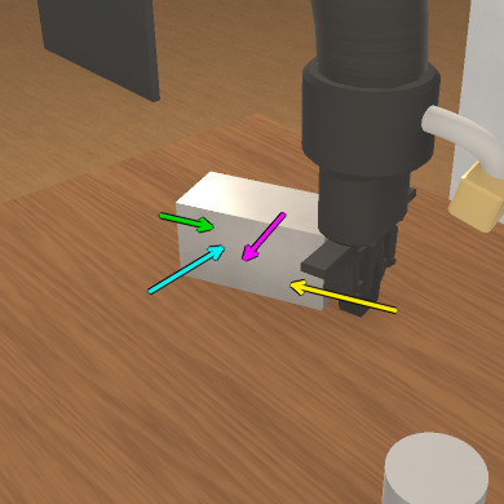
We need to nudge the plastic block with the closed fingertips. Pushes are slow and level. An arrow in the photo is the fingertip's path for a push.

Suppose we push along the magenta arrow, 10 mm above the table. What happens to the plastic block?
It slides, and turns counterclockwise by about 50° (seen from above).
